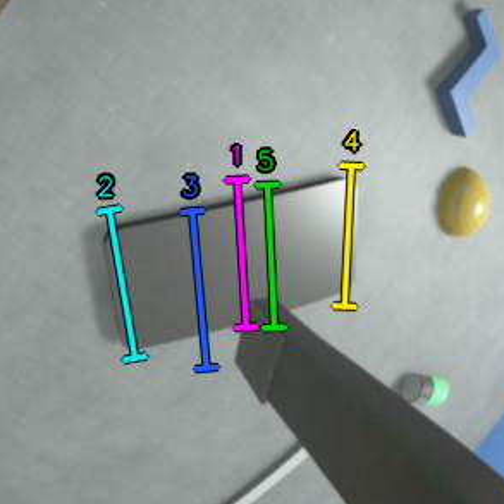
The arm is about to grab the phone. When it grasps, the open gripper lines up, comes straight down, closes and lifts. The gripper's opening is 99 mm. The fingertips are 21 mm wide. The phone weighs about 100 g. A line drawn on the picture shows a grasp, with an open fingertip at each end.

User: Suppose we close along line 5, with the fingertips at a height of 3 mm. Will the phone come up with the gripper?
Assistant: Yes
